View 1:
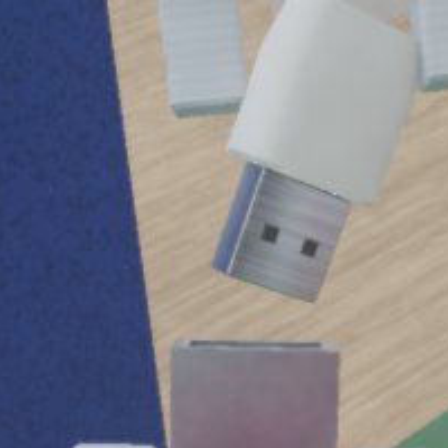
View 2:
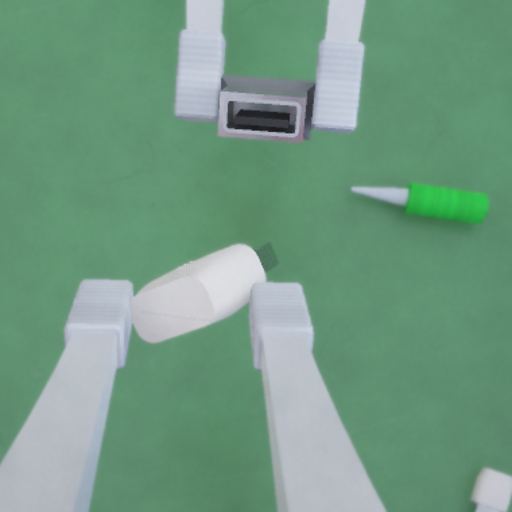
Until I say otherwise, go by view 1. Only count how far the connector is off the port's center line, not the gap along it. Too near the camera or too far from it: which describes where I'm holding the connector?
Too far from it.

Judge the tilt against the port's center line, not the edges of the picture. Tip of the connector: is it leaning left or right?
Left.

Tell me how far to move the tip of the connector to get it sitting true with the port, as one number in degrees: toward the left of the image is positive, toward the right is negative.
-19°

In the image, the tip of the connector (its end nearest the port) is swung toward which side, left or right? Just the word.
left

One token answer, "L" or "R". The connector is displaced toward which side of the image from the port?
R
